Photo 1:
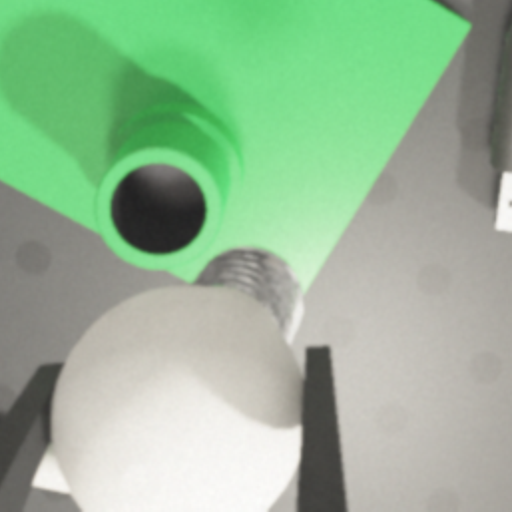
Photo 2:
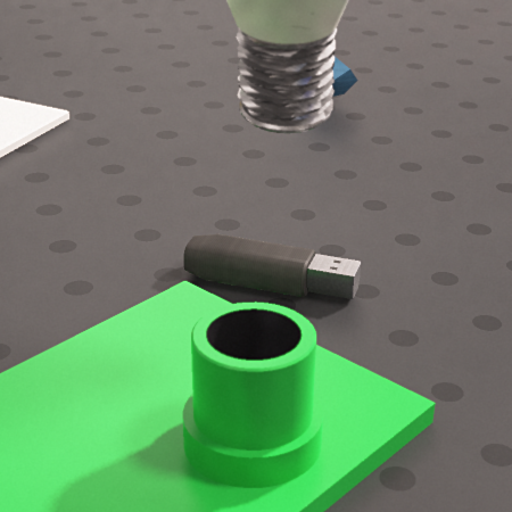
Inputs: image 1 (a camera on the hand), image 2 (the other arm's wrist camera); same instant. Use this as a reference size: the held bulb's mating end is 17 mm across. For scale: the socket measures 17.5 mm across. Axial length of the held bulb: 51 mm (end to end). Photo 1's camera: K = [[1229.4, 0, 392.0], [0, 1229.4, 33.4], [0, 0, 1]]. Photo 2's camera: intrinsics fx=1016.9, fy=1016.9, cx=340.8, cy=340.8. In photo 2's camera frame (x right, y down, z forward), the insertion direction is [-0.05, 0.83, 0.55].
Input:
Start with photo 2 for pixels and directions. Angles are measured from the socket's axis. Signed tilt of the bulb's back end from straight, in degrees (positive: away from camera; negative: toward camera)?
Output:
-10°
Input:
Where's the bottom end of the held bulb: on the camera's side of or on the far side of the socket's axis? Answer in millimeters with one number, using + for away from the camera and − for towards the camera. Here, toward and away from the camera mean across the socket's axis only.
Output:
18.0
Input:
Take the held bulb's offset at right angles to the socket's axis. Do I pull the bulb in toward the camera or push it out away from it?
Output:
Pull it in toward the camera, 18.0 mm.
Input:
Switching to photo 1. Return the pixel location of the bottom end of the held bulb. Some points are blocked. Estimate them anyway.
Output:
[250, 295]
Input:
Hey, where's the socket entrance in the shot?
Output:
[158, 209]
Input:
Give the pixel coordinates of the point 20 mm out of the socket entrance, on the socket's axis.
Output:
[141, 248]
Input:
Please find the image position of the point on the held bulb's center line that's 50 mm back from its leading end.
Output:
[145, 475]
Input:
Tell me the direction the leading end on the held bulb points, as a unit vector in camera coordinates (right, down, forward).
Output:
[0.12, -0.19, 0.97]
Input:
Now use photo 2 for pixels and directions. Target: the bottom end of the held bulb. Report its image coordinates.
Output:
[285, 110]
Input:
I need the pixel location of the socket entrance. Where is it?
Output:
[254, 333]
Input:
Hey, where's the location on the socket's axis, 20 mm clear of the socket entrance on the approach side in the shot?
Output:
[254, 235]
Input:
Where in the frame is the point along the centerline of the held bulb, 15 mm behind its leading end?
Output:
[286, 31]
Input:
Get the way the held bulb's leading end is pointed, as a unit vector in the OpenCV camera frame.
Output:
[-0.05, 0.73, 0.68]
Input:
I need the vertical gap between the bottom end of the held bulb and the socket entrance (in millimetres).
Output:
35.7 mm
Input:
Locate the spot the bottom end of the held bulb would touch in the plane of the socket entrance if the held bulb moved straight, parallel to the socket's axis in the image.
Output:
[281, 284]
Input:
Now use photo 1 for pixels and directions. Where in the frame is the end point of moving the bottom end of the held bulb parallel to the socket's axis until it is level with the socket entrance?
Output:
[263, 217]
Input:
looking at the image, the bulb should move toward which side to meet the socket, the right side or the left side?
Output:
the left side
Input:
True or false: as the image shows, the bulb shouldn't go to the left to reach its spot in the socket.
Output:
False
